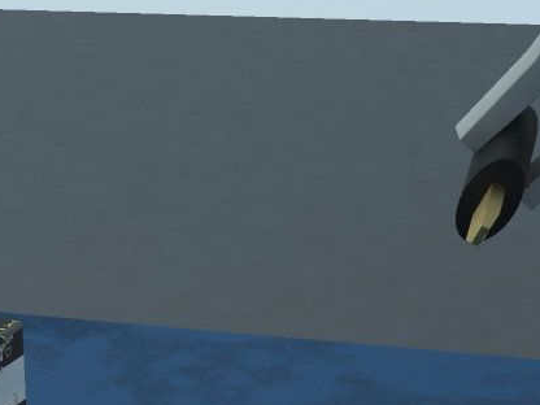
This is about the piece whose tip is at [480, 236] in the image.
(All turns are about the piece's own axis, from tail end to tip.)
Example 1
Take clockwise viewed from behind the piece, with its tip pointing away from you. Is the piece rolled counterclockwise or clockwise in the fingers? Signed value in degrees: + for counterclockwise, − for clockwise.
-20
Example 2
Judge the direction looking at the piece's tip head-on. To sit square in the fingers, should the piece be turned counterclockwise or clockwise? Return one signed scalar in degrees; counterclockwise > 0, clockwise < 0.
-20
